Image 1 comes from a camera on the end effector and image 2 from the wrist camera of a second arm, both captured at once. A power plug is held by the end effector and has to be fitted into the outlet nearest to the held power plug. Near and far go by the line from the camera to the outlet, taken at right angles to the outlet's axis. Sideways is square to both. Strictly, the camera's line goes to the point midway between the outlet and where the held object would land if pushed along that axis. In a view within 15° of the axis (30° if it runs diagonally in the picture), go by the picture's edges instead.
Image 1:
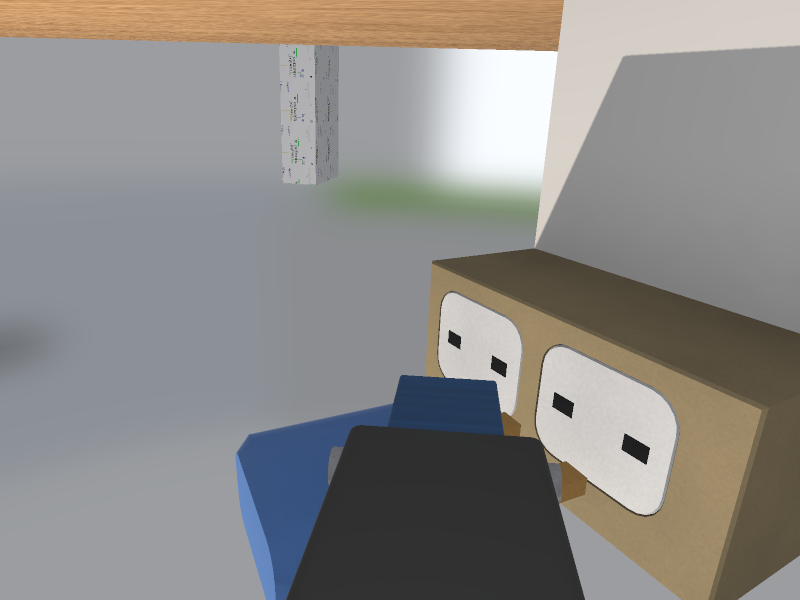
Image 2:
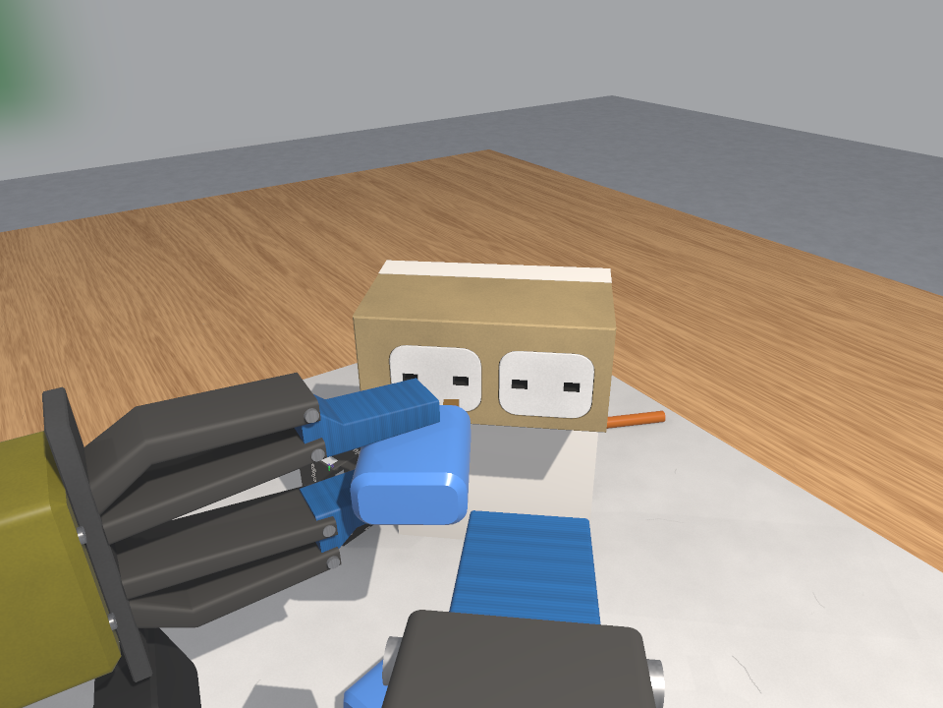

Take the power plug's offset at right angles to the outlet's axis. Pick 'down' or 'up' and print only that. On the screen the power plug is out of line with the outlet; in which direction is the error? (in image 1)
down

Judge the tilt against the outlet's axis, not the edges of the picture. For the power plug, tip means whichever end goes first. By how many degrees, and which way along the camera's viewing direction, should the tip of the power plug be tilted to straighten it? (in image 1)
5° away from the camera

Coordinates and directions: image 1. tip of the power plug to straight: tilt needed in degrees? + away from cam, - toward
+5°

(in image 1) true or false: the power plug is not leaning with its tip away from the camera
true

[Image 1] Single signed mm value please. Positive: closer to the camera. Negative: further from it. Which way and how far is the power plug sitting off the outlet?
0.8

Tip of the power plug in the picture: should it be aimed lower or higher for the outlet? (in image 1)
higher

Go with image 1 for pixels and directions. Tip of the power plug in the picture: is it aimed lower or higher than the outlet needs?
lower

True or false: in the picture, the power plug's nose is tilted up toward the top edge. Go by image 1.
False
